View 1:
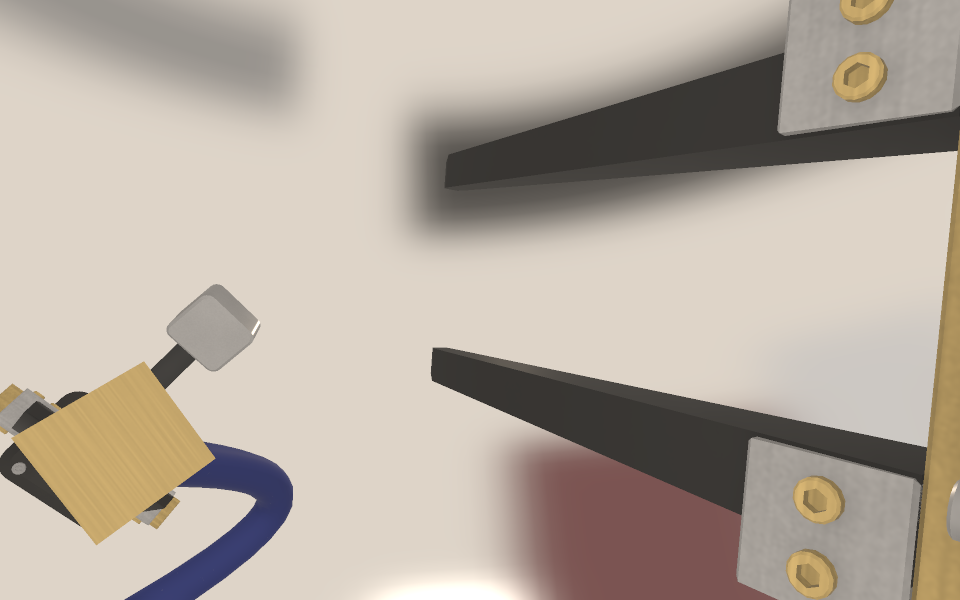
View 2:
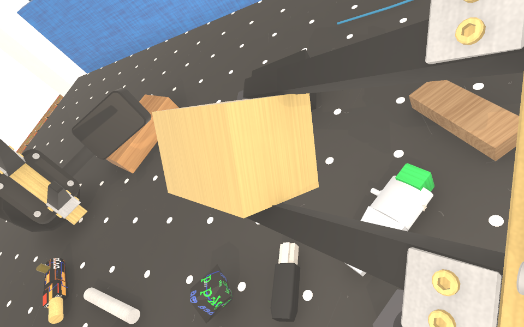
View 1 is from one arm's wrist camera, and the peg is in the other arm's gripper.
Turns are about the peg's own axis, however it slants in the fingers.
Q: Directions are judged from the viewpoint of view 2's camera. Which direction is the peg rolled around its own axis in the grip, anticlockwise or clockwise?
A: anticlockwise
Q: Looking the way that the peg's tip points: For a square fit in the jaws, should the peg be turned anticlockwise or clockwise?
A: clockwise
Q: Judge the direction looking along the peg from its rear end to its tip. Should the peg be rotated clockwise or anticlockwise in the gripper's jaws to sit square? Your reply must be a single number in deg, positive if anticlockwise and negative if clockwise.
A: -15
